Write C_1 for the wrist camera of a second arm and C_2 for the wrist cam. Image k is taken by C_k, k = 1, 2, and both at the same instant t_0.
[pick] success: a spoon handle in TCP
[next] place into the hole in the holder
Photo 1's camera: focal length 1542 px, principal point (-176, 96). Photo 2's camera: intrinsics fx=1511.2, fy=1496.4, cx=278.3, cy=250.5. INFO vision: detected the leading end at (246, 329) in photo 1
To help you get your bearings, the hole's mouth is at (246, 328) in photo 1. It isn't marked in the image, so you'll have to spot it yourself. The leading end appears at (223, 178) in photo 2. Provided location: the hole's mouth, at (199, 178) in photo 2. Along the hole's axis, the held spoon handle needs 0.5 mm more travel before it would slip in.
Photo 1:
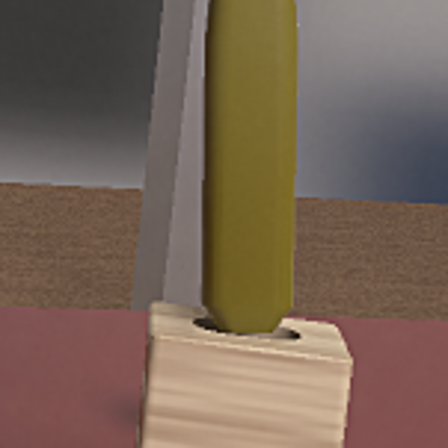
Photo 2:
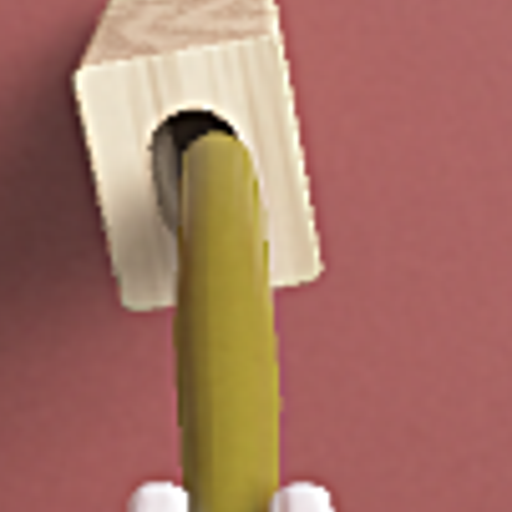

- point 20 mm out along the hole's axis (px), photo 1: (261, 200)
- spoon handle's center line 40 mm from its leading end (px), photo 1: (250, 65)
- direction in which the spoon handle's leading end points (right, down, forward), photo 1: [0.01, 1.00, 0.08]
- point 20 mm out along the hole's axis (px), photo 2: (196, 235)
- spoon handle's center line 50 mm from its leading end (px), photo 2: (227, 406)
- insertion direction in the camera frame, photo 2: [-0.03, -0.32, 0.95]
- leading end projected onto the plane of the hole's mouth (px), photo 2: (223, 176)
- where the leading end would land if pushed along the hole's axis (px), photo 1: (246, 332)
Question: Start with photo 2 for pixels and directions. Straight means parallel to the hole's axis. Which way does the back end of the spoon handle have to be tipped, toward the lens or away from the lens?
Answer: Toward the lens
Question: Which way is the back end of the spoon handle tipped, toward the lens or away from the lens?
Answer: Away from the lens
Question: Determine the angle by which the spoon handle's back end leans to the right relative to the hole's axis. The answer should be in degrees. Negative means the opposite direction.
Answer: 1
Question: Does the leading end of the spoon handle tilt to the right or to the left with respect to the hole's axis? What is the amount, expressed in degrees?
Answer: left, 1°
